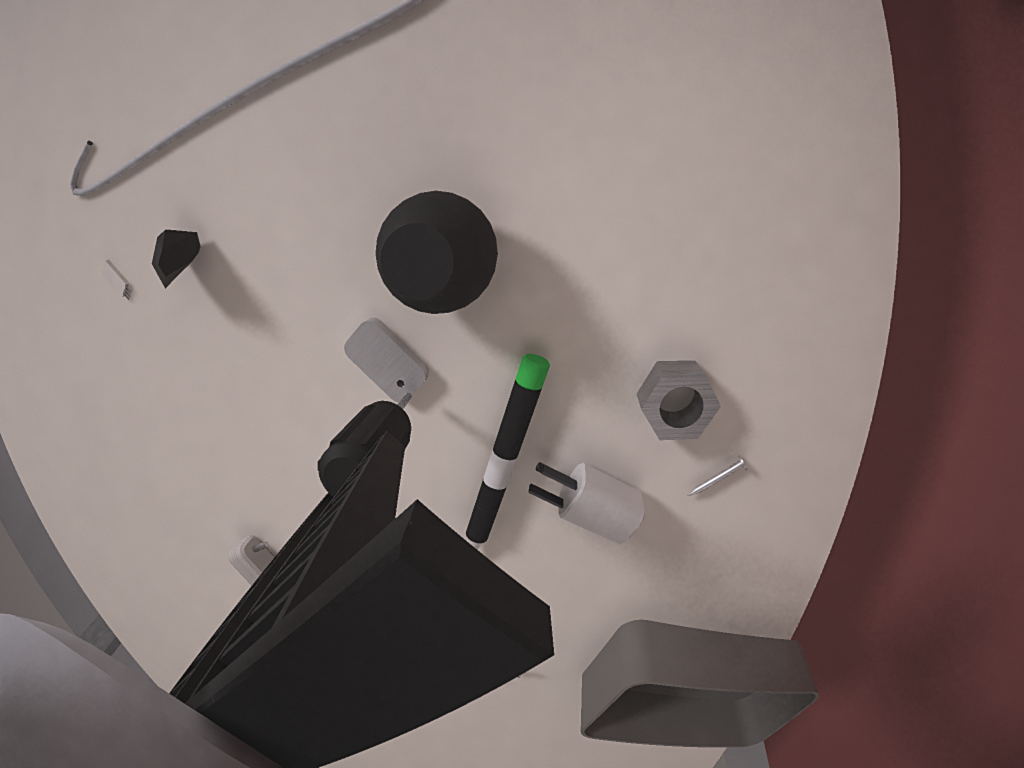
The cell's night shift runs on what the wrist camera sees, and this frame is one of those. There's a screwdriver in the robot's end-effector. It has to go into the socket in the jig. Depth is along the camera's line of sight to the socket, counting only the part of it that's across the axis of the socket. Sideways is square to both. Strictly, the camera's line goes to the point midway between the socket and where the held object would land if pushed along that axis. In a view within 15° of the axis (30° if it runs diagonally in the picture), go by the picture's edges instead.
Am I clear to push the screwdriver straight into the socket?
No. Tilt the screwdriver's tail end 10° away from the camera, pivoting on its tip. Shift the screwdriver 6.7 mm left. Then push it straight in.
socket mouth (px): (400,383)
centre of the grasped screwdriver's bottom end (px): (408,395)
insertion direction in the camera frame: [0.11, -0.38, 0.92]
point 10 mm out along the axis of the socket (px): (393,391)
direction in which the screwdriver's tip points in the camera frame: [0.00, -0.25, 0.97]
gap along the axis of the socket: 3.6 mm
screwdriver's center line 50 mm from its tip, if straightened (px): (368,448)
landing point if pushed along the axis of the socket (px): (410,392)
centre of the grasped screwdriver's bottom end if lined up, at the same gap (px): (397,386)
